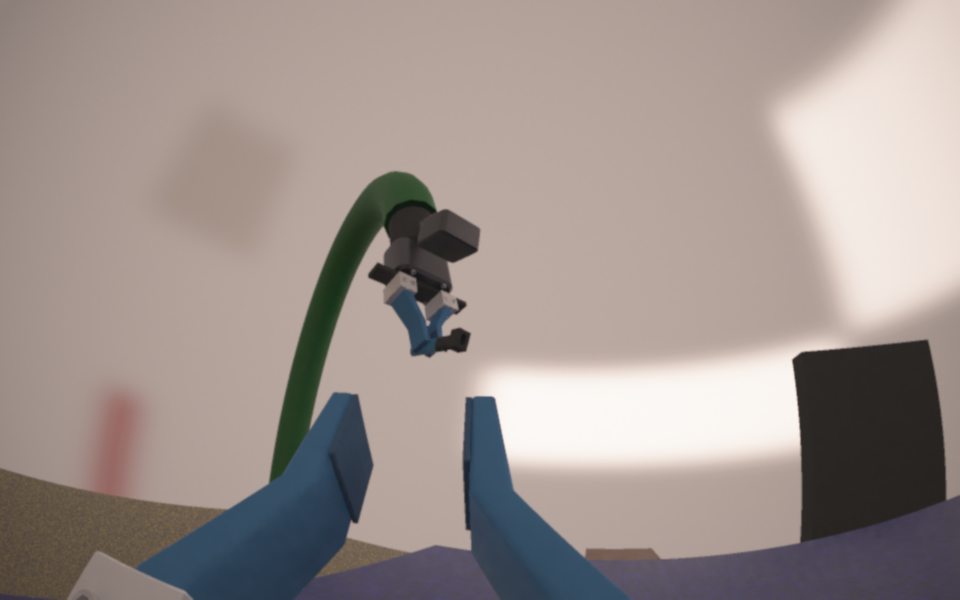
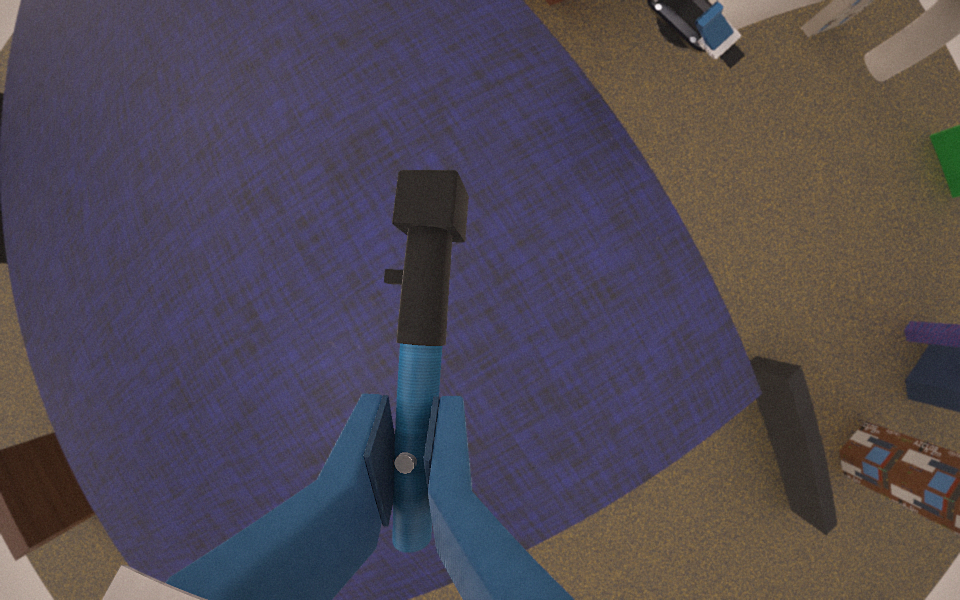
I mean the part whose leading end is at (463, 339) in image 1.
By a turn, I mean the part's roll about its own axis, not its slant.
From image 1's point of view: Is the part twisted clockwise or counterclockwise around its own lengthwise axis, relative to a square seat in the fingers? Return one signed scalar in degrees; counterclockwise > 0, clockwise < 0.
-7
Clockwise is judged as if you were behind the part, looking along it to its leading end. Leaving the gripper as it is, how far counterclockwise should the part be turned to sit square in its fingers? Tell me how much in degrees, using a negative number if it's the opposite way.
-7
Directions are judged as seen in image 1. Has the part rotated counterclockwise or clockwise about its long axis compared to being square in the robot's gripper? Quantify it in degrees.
7° clockwise
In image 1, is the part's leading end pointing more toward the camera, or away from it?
Toward
